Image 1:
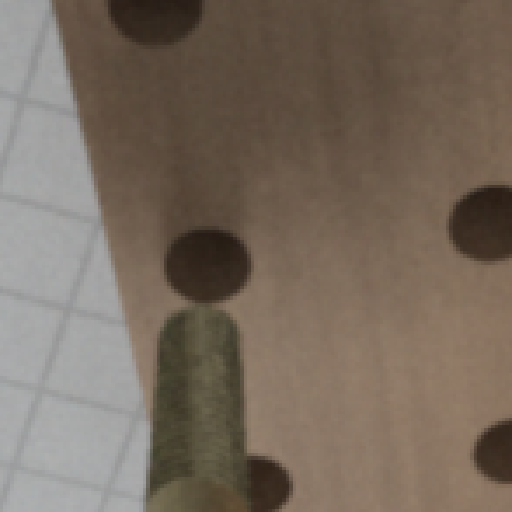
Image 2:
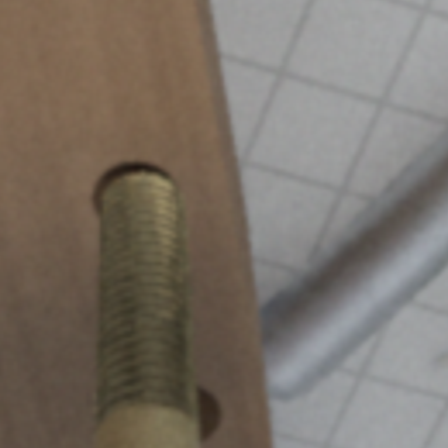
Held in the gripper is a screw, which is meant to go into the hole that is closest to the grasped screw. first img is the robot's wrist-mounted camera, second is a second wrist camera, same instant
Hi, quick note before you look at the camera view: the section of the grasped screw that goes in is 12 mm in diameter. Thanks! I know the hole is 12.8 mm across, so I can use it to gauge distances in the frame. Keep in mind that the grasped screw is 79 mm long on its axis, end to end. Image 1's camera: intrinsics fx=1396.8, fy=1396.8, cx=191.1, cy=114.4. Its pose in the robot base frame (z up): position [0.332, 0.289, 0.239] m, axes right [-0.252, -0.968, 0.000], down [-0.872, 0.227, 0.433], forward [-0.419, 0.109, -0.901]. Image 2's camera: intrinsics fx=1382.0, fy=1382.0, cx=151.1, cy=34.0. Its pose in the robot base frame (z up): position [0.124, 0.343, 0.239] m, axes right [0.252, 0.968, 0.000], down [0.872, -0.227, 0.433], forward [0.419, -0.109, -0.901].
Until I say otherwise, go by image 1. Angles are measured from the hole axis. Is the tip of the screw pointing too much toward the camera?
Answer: No
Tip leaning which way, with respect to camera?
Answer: Away from the camera.
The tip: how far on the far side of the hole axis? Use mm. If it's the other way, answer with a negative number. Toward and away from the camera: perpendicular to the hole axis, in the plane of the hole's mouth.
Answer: 5.5
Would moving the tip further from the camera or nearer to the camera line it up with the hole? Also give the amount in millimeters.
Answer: 5.5 mm nearer
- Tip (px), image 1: (200, 340)
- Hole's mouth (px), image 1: (207, 266)
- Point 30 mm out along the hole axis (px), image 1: (210, 395)
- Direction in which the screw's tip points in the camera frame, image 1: [0.02, -0.33, 0.94]
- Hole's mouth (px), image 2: (135, 198)
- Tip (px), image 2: (143, 205)
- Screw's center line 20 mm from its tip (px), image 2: (144, 307)
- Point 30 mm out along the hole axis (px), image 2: (133, 327)
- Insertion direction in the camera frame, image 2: [0.00, -0.43, 0.90]
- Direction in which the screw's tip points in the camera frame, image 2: [-0.02, -0.53, 0.85]
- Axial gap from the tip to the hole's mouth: 10.3 mm
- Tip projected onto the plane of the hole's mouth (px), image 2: (143, 166)
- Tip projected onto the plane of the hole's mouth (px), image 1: (199, 298)
